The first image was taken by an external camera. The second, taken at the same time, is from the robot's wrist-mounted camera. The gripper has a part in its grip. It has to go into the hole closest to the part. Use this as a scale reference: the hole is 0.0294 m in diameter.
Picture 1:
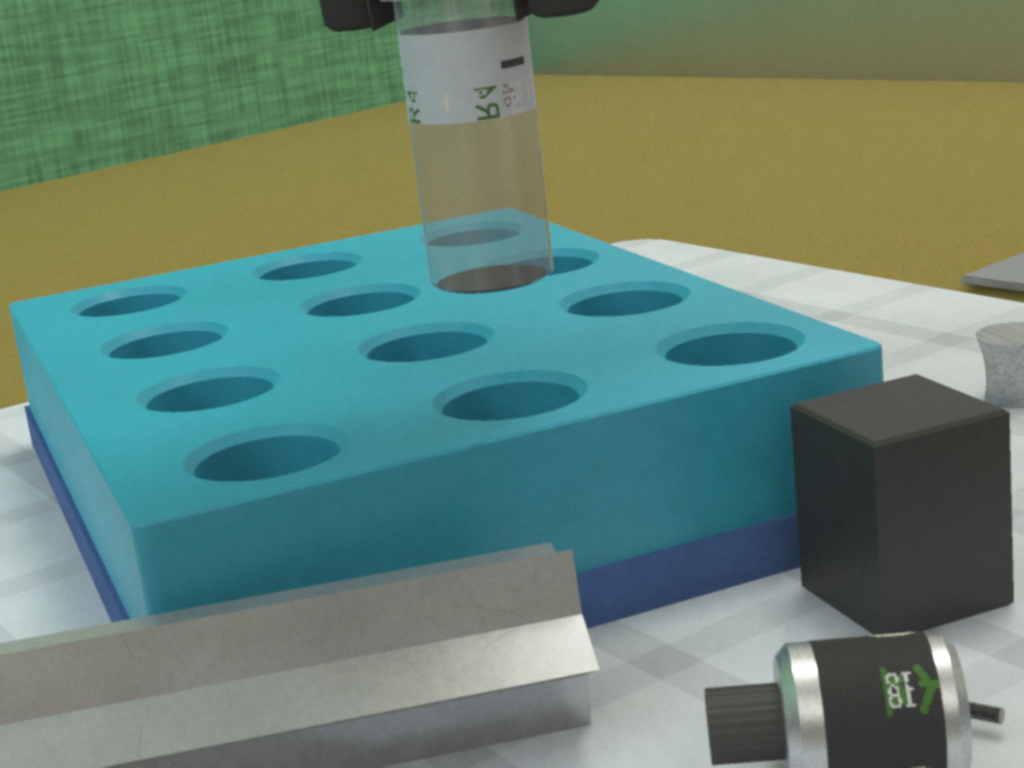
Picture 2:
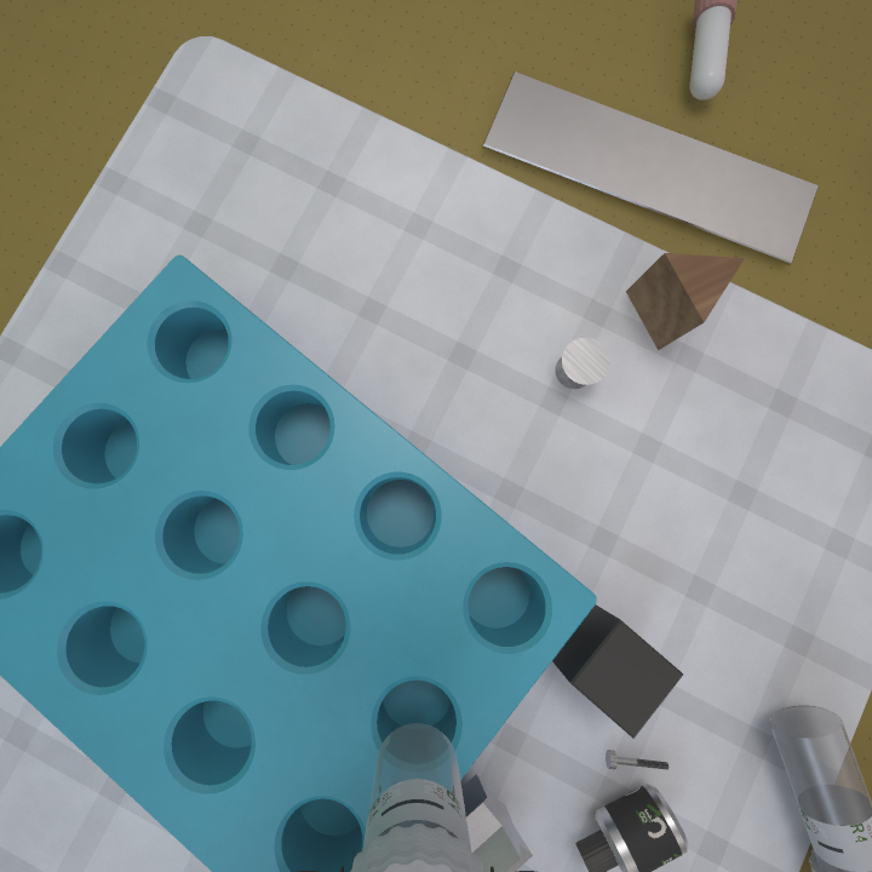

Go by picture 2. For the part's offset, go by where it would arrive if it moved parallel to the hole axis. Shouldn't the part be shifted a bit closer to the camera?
Yes

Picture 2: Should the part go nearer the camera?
Yes

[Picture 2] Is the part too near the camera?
No
